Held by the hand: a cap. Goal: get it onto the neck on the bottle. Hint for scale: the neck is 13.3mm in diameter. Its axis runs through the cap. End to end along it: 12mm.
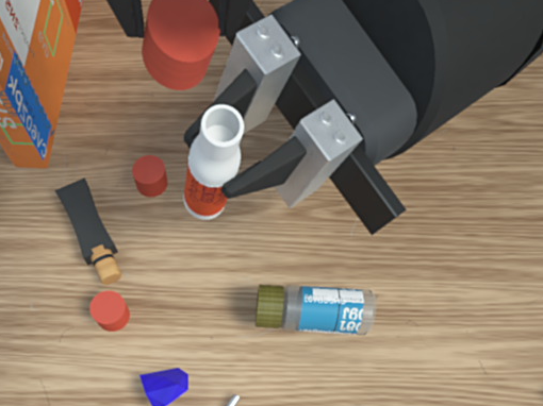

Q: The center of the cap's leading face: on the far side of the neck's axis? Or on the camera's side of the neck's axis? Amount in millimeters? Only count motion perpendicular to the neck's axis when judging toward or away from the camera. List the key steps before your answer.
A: Leading end at [175, 56], neck at [222, 125]
Gap along the axis ≈ 14.8 mm
Pushed straight on, it lands at [173, 92]
Its miss has a component of 22.8 px away from the camera
Scale that way ≈ 3.14 px/mm
Offset = 22.8 / 3.14 = 7.3 mm
So: far side, 7.3 mm

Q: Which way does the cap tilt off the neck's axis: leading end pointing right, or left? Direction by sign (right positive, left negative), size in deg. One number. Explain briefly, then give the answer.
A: Leading end at [175, 56]
10 mm back along its center line: [182, 30]
If it were straight, that would be at [176, 27]
The difference has a component of 6.0 px right
At about 3.99 px/mm, that's 6.0 / 3.99 = 1.5 mm
Its back end leans asin(1.5 / 10) = 9° that way, so its leading end points left
So: -9

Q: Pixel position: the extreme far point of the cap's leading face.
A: [180, 24]

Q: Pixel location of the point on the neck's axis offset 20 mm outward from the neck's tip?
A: [233, 80]

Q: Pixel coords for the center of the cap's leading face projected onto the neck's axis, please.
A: [230, 93]
